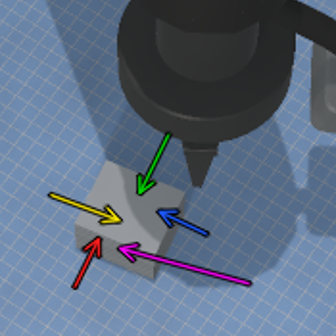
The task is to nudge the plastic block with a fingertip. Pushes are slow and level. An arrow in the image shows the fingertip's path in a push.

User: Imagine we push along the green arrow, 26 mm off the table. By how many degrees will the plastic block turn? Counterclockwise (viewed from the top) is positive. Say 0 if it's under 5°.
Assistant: 0
